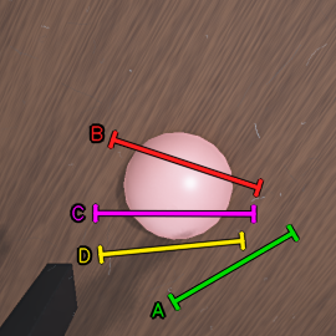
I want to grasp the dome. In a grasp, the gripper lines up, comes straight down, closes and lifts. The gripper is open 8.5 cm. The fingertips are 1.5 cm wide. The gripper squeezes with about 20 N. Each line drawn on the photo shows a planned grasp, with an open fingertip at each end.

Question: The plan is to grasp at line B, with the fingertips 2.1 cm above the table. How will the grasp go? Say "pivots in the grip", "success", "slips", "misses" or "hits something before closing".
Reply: slips
